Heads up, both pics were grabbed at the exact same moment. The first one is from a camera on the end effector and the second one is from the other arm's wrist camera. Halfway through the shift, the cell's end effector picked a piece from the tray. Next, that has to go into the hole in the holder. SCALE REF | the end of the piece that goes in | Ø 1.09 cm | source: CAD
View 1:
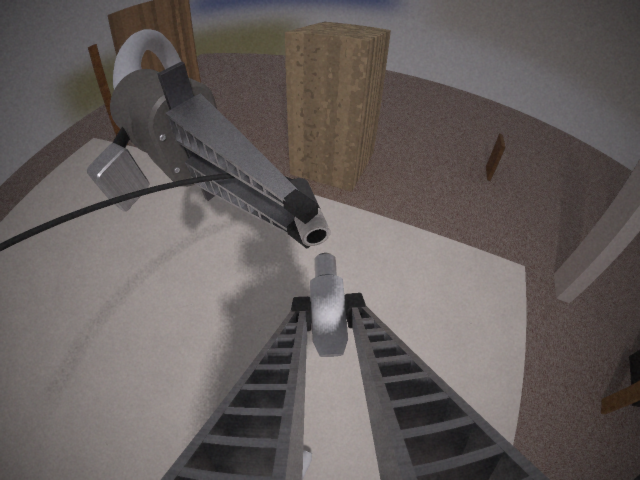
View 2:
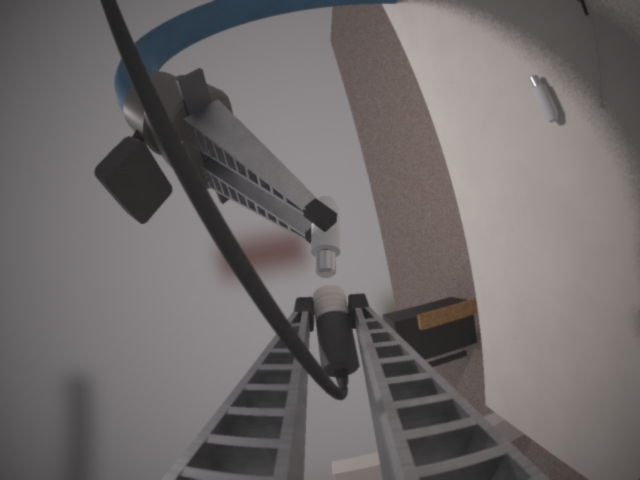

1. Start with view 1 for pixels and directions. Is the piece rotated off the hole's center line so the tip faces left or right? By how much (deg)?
right, 16.5°

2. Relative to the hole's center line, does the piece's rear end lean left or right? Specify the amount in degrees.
left, 16.5°

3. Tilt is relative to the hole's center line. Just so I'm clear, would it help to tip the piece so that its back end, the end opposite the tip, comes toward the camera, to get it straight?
Yes

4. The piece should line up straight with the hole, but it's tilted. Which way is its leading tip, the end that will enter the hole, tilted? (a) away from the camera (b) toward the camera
b

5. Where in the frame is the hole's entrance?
(316, 236)

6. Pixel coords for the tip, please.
(324, 256)

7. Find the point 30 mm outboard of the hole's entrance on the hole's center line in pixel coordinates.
(335, 283)

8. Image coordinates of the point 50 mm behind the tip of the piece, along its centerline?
(331, 354)

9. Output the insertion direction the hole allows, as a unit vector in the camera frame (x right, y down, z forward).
[-0.32, -0.75, 0.57]

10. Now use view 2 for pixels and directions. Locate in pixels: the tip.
(325, 275)

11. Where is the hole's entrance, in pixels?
(328, 295)

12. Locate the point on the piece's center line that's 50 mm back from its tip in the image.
(325, 201)

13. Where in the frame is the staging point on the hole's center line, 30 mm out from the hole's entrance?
(322, 253)

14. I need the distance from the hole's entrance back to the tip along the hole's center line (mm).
13.4 mm

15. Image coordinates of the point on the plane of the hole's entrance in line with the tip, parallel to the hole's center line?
(329, 295)

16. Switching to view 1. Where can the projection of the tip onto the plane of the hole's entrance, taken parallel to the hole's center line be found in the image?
(316, 236)

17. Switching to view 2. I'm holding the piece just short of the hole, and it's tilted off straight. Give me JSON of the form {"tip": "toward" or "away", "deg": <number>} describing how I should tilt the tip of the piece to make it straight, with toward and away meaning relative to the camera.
{"tip": "toward", "deg": 14.9}

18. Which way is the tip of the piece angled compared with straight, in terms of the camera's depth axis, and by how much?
Away from the camera, 14.9°

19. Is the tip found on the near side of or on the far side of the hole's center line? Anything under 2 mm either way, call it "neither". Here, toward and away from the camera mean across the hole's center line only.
neither

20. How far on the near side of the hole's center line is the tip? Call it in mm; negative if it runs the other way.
0.0
